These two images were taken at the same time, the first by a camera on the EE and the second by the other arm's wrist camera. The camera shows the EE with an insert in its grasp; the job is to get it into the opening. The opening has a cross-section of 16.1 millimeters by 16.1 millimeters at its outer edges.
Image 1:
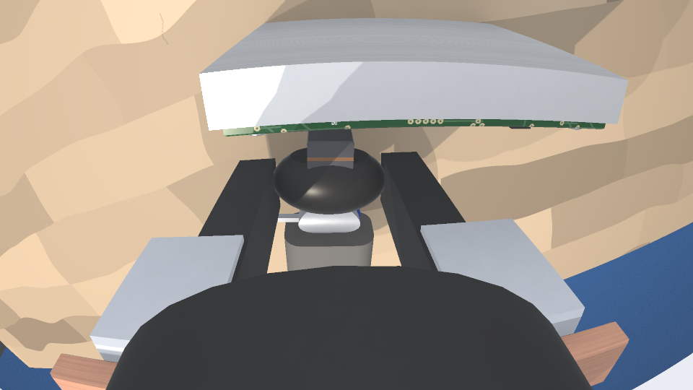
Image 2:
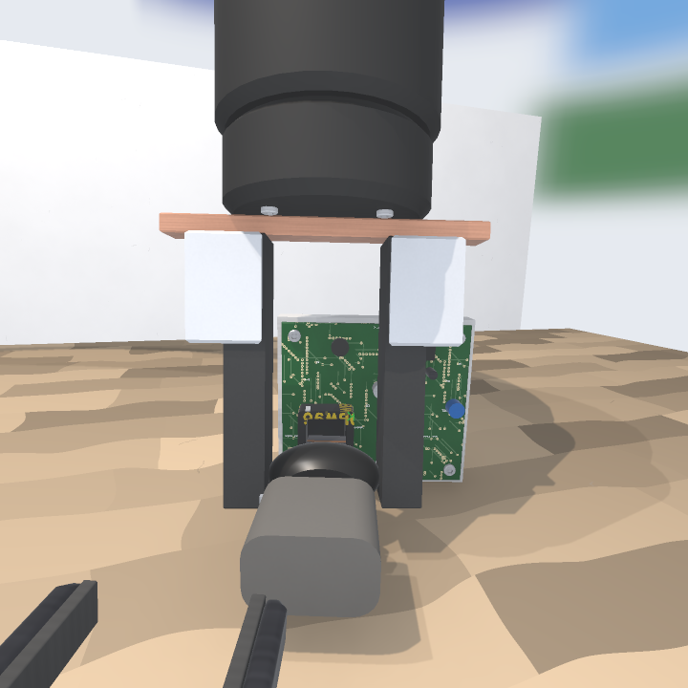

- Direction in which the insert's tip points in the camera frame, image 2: [0.02, -0.19, 0.98]
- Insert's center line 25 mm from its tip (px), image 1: (329, 197)
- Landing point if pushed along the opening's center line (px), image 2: (327, 439)
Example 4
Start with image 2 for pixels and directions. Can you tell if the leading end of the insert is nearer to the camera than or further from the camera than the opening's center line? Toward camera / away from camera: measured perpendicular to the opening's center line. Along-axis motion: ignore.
Further
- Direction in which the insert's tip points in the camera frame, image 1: [0.04, -0.84, -0.54]
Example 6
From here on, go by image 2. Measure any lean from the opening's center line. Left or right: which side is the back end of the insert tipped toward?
Left
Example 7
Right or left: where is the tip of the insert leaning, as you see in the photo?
right
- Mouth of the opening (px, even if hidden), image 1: (326, 99)
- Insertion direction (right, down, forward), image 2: [-0.04, -0.19, 0.98]
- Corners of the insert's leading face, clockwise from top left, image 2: (309, 435), (345, 436), (344, 469), (309, 468)
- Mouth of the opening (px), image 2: (325, 437)
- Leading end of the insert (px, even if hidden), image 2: (327, 452)
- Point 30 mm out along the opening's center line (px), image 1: (330, 182)
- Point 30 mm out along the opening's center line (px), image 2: (324, 473)
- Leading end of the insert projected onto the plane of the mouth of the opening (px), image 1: (328, 98)
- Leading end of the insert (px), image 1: (330, 132)
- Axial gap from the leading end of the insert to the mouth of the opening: 11.5 mm
